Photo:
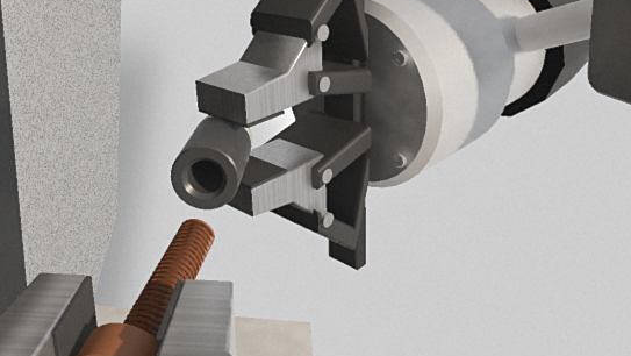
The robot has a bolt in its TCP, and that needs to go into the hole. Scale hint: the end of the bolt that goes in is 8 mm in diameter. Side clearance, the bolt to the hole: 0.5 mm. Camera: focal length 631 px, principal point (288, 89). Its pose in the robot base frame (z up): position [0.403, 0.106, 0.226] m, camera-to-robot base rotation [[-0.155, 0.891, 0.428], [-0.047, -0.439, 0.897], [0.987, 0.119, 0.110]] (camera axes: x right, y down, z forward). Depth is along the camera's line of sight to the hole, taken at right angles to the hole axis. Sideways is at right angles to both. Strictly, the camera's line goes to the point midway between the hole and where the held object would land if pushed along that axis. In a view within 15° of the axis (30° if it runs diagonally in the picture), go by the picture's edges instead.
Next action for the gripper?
Swing the bolt's rear end 3 degrees right and 14 degrees toward the camera, pivoting on its tip. Move the bolt 3.8 mm left and 0.6 mm toward the camera. Then slide it straight in.
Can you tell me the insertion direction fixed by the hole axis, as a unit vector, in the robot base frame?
[0.17, 0.98, 0.14]
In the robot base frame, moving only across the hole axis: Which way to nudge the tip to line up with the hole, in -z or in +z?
-z
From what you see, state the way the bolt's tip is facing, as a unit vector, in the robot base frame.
[-0.05, 0.96, 0.26]
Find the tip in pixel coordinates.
(197, 232)
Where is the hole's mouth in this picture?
(204, 178)
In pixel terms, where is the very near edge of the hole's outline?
(211, 163)
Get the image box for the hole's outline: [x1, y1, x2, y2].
[186, 161, 222, 195]
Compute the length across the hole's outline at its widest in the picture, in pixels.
36 px
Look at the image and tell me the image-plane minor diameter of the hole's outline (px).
33 px
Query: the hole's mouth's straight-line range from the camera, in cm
15.8 cm
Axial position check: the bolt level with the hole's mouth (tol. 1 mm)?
no
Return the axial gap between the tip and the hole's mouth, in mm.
23.4 mm
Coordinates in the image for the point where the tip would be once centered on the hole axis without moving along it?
(182, 223)
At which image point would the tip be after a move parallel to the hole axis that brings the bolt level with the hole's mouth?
(217, 187)
